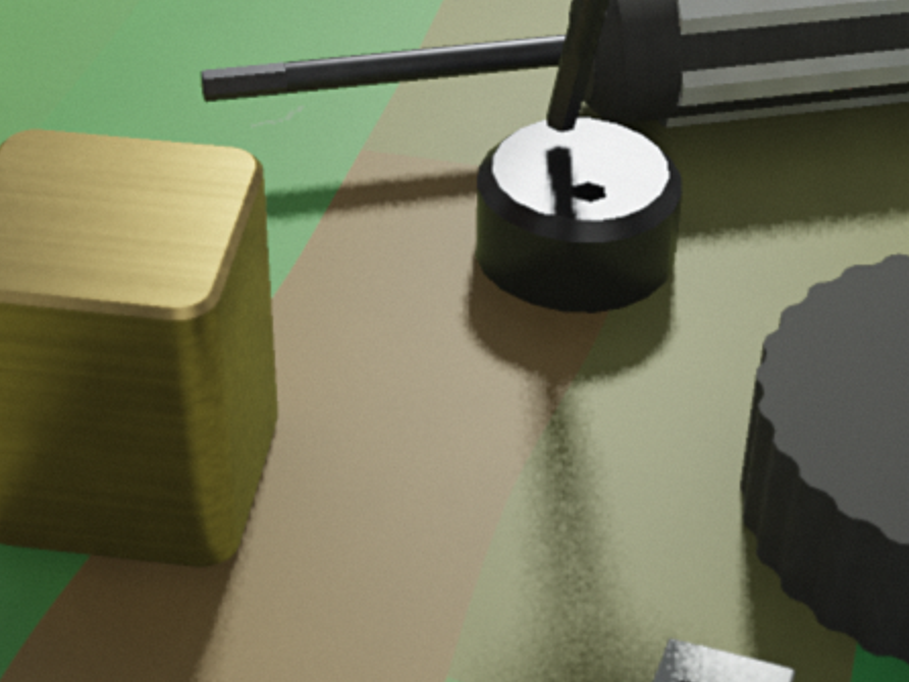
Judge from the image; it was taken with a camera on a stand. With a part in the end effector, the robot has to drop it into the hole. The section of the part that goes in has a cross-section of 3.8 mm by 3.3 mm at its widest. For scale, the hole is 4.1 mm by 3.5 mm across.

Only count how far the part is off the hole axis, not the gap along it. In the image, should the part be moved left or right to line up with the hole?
Right
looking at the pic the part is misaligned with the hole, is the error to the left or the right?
to the left
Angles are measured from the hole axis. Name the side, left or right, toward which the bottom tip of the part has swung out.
left
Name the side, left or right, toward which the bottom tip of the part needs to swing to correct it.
right
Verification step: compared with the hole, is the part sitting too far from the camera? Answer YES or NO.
YES
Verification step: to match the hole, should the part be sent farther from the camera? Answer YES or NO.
NO
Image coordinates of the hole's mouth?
(589, 192)
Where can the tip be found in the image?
(559, 125)
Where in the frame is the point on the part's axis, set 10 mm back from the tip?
(579, 50)
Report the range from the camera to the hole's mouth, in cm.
24.1 cm
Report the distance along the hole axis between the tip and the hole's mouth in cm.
0.2 cm
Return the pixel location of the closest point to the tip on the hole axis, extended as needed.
(590, 176)
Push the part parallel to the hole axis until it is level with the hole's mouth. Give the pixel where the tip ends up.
(559, 140)
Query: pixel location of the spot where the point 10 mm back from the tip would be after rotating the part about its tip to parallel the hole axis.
(564, 49)
